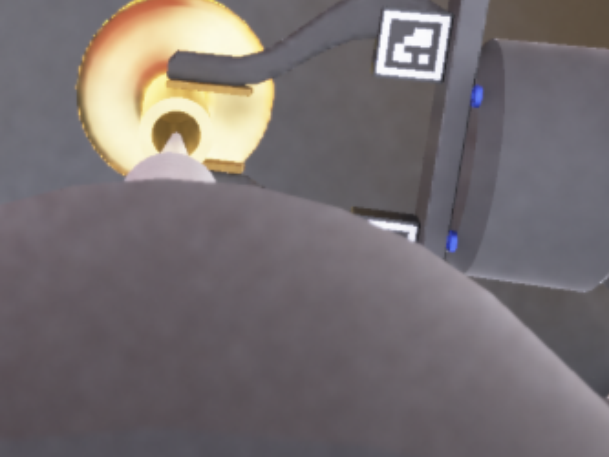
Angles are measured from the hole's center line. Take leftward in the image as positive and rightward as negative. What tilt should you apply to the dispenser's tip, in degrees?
2°
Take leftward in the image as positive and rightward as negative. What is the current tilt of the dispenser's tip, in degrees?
-2°
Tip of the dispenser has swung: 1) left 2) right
2
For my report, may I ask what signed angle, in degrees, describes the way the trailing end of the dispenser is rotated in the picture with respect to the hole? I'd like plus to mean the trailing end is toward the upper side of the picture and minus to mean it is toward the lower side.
-2°
